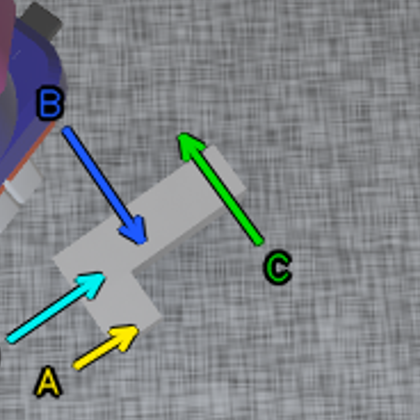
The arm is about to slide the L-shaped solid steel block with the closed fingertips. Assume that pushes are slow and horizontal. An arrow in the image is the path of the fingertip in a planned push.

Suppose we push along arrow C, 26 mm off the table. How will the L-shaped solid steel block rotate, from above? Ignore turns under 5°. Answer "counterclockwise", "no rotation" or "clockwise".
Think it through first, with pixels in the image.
The push goes from (258, 241) to (183, 137).
In the image, it goes mostly up.
The center of mass is at (144, 246).
The push's line passes right of the center of mass.
Pushing up, right of the center of mass, turns it counterclockwise.
Answer: counterclockwise
